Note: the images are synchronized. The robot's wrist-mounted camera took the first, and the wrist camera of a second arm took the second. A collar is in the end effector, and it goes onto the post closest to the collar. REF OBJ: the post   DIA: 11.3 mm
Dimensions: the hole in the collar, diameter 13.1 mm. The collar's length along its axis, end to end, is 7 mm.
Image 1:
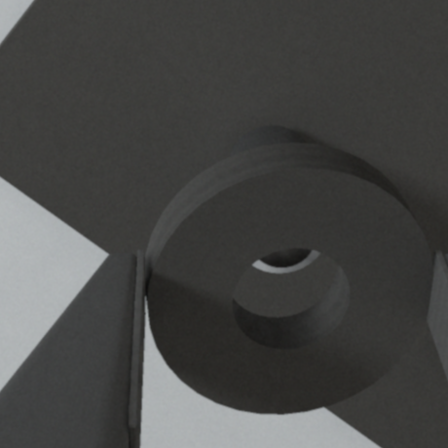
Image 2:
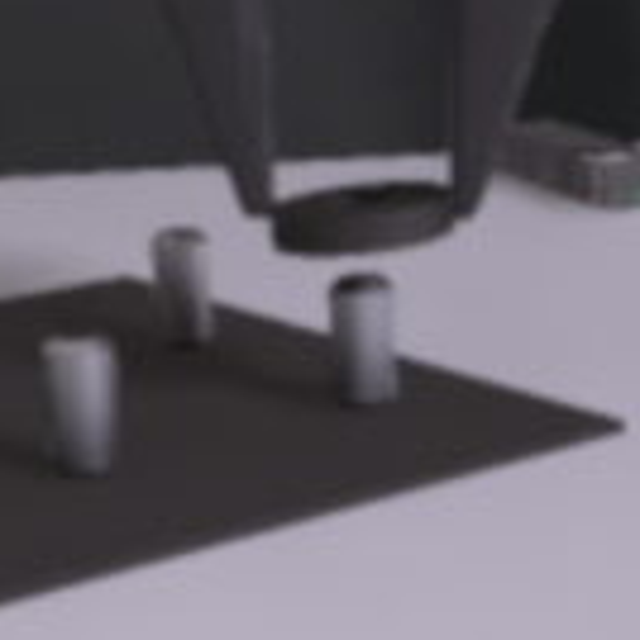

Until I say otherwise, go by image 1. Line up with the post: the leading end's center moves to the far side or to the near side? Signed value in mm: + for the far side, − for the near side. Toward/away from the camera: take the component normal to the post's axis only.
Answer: +0.2
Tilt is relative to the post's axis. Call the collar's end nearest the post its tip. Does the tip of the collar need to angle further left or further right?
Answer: Further right
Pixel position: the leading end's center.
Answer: (281, 269)
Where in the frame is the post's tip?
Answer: (282, 240)
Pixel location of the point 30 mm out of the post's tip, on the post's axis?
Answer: (307, 389)
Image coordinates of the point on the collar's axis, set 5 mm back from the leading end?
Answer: (288, 292)
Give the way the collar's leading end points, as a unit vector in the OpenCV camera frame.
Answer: [-0.08, -0.55, 0.83]
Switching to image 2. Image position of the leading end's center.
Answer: (364, 237)
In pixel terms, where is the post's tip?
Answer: (360, 276)
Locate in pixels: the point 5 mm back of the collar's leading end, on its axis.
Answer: (361, 208)
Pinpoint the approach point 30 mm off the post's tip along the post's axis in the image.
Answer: (356, 103)
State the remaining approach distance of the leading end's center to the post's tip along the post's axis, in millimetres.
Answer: 7.0 mm
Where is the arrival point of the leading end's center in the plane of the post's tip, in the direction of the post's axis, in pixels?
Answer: (364, 277)
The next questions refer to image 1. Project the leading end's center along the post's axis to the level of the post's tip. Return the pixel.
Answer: (276, 239)
